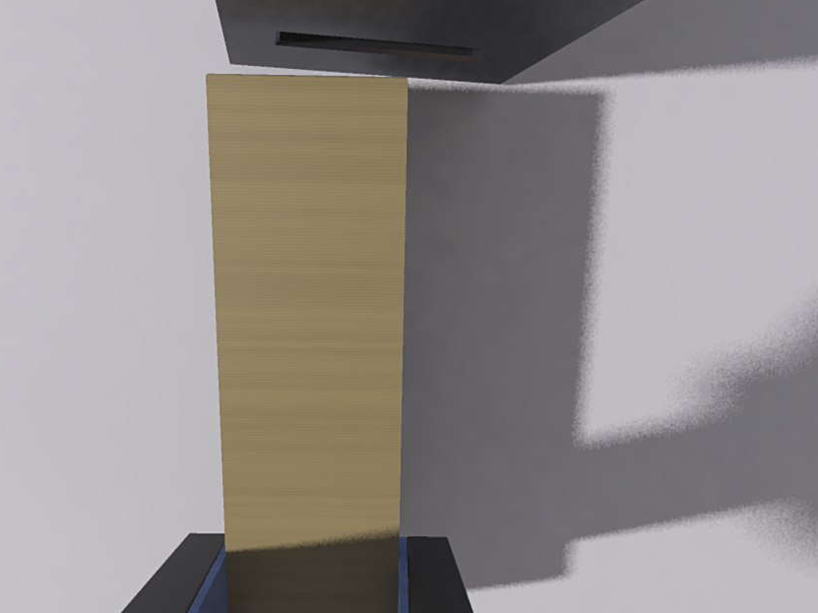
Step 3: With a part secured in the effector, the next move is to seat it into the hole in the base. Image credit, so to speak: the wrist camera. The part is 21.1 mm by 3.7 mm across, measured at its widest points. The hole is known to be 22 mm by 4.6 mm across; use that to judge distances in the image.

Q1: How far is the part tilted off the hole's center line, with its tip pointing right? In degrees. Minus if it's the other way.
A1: -1
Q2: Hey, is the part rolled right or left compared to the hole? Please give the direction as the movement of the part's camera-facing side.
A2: Left
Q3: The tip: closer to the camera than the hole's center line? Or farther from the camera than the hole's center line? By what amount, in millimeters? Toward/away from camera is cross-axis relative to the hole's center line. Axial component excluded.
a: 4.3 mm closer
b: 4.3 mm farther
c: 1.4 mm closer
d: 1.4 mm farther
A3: c
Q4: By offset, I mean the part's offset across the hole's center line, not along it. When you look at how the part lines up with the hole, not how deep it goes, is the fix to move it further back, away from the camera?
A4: Yes
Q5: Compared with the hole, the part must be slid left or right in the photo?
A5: Right
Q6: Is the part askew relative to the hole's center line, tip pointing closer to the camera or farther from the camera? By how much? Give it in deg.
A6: 0°
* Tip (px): [309, 78]
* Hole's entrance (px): [382, 47]
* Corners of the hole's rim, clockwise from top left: [280, 32], [485, 50], [472, 60], [279, 44]
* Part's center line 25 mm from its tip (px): [311, 310]
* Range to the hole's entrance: 7.6 cm
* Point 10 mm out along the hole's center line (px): [380, 143]
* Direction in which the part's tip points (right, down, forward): [0.02, -0.98, -0.20]
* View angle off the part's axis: 78°
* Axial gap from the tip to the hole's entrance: 3.8 mm
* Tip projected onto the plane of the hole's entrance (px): [309, 40]
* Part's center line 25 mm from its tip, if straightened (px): [309, 310]
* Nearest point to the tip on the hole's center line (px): [381, 84]
